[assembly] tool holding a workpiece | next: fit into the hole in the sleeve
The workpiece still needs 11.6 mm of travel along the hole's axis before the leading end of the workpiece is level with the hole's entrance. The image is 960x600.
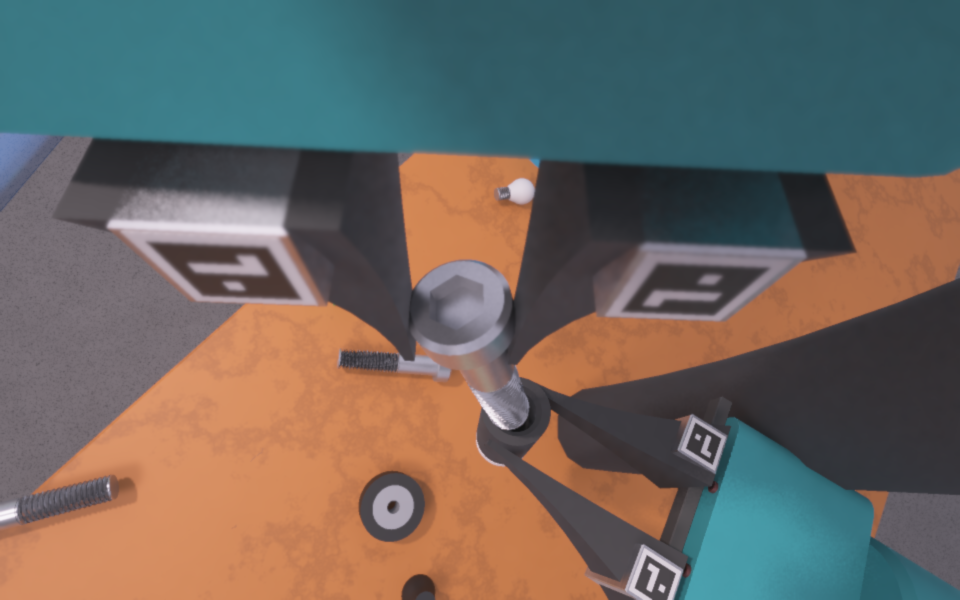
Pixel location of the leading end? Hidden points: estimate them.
[508, 409]
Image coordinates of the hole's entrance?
[516, 409]
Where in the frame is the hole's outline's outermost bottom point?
[517, 431]
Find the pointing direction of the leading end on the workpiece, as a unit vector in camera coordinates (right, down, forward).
[0.19, 0.48, 0.85]
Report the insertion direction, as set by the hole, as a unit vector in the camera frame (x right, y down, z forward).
[-0.05, 0.45, 0.89]
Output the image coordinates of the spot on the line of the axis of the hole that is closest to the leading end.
[519, 402]
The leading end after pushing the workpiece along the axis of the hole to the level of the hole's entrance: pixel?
[505, 416]
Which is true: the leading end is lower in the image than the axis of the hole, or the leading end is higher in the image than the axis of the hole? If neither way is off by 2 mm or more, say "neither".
Lower
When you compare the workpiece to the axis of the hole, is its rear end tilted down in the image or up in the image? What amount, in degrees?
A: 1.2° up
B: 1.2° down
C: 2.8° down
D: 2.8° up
D
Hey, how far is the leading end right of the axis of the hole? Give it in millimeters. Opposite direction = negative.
-4
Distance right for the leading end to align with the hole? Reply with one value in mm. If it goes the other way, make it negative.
4
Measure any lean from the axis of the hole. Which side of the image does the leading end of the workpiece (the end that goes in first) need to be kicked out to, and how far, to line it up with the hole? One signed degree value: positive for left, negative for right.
13.8°
